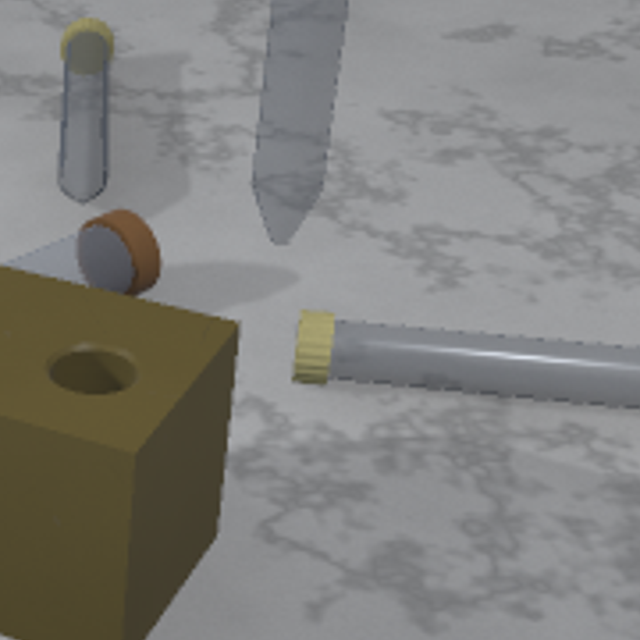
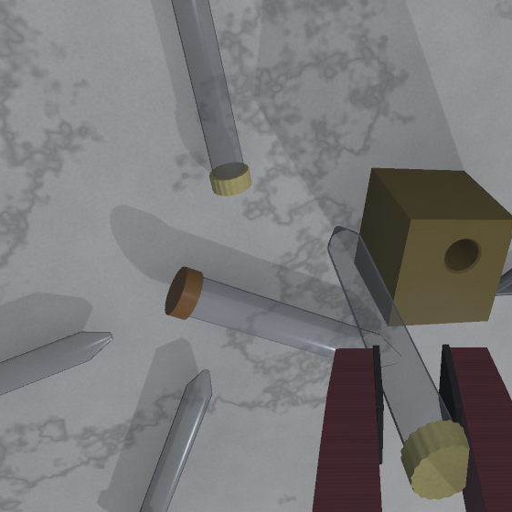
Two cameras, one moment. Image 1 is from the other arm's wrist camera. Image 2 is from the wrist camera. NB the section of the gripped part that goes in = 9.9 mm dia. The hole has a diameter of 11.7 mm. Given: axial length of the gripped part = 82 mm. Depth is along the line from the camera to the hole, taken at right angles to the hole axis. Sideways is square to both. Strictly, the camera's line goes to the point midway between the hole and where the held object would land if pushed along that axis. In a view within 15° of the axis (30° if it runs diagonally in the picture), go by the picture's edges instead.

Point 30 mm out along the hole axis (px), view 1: (104, 164)
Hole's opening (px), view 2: (462, 256)
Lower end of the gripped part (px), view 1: (279, 242)

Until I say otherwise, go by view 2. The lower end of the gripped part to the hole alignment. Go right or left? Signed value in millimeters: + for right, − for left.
26

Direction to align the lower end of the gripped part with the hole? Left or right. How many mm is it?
26 mm right
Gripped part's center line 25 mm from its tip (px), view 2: (360, 279)
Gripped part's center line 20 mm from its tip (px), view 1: (296, 114)
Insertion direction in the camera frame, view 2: [-0.28, -0.39, 0.87]
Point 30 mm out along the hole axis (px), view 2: (511, 314)
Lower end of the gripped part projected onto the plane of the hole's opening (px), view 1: (278, 249)
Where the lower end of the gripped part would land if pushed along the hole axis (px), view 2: (337, 227)

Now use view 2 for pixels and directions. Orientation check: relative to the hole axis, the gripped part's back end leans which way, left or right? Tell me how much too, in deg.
2.3° left

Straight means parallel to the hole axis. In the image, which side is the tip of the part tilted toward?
Right

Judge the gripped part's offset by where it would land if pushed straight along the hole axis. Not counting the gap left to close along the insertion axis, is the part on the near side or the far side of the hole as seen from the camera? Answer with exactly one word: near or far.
near

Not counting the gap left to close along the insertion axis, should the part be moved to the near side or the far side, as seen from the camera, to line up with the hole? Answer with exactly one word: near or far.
far
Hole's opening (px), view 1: (93, 368)
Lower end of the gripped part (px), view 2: (338, 229)

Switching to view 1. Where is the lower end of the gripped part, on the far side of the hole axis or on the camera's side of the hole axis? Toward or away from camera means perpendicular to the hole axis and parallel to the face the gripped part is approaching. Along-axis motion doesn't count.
Far side
